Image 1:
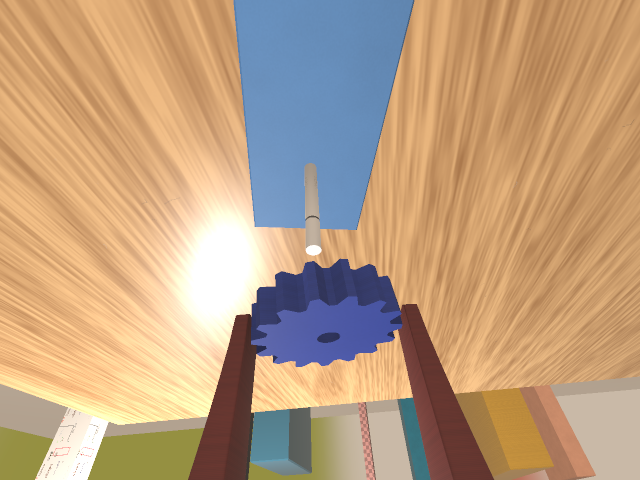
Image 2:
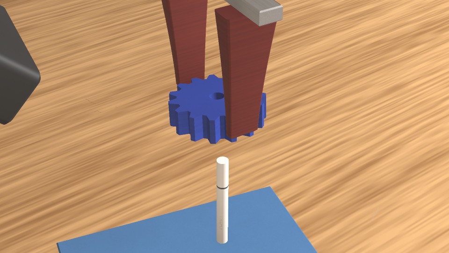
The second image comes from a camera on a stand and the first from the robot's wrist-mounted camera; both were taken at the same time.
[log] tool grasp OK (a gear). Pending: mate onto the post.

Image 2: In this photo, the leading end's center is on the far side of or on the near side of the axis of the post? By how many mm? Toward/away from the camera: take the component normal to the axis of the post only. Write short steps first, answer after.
Image 2: leading end at (217, 118), post at (222, 160)
Image 1: leading end at (323, 302), post at (313, 250)
Let g be the gap along the axis, d the offset away from image 2's camera, and s the offset to the right in image 2
s ≈ -2.3 mm
In image 2 it looks 19.2 mm out along the axis: 0.79 g + 0.61 d = 19.2
In image 1 it looks 2.4 mm across the axis (right is positive): 0.89 d - 0.46 s = 2.4
Solving: g = 23.1 mm, d = 1.5 mm
Final answer: Far side, 1.5 mm
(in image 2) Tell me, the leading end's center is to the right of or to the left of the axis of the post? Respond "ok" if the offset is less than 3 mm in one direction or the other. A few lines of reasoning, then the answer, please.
Leading end at (217, 118), post at (222, 160)
Gap along the axis ≈ 23.1 mm
Pushed straight on, it lands at (217, 158)
Its miss has a component of 4.8 px left
Scale that way ≈ 2.09 px/mm
Offset = 4.8 / 2.09 = 2.3 mm
Final answer: ok
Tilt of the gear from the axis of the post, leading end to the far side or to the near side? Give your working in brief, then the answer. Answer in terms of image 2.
If it were straight, the gear would be seen about 56° from end-on
It's seen about 60° from end-on
Its back end leans 60 - 56 = 4° to the far side, so its leading end points to the near side
Final answer: Near side
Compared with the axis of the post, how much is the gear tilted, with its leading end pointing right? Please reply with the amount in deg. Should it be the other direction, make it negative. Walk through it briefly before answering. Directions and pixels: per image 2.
Leading end at (217, 118)
10 mm back along its center line: (217, 99)
If it were straight, that would be at (217, 100)
The difference has a component of 0.7 px left
At about 2.21 px/mm, that's 0.7 / 2.21 = 0.3 mm
Its back end leans asin(0.3 / 10) = 2° that way, so its leading end points right
Final answer: 2
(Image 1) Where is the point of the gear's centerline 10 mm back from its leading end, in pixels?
(327, 332)
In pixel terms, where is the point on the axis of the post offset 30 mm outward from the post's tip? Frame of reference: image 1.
(316, 325)
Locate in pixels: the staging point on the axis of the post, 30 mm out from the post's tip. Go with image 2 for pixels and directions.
(222, 107)
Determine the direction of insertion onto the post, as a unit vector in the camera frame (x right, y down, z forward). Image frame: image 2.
[-0.01, 0.81, 0.58]
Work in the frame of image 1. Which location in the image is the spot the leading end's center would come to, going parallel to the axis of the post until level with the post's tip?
(320, 247)
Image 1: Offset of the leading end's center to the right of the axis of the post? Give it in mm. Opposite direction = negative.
2.4
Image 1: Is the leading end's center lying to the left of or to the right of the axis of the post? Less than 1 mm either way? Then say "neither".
Right
